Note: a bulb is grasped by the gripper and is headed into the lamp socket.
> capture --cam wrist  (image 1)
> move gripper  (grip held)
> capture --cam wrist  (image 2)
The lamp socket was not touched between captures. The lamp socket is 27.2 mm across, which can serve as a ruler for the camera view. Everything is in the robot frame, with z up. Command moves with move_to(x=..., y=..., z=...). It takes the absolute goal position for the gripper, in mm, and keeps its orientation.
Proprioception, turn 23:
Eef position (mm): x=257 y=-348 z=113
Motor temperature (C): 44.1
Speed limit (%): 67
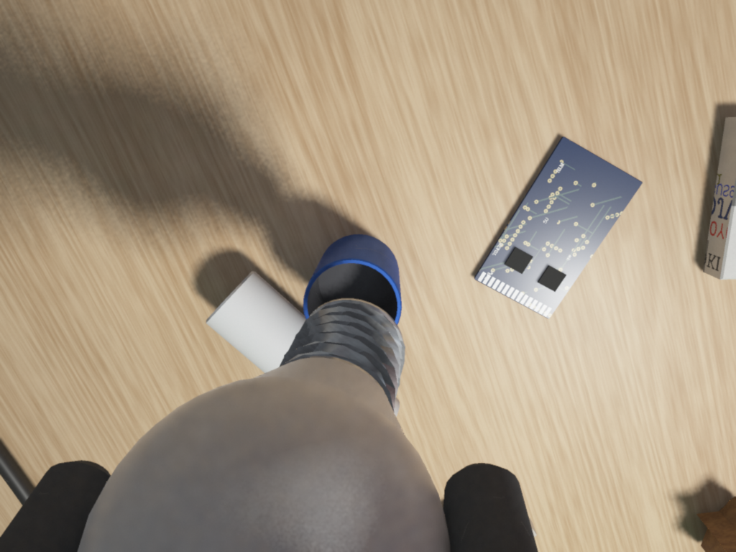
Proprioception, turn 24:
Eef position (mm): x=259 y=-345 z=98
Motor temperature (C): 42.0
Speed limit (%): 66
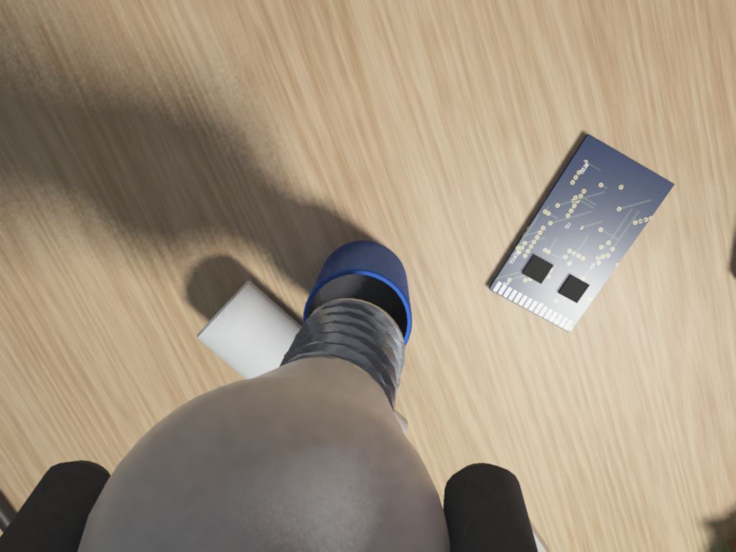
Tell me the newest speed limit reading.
66%
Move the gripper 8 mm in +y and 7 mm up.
move_to(x=259, y=-337, z=105)
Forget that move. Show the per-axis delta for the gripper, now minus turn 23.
x=2 y=3 z=-15
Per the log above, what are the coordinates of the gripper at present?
x=259 y=-345 z=98
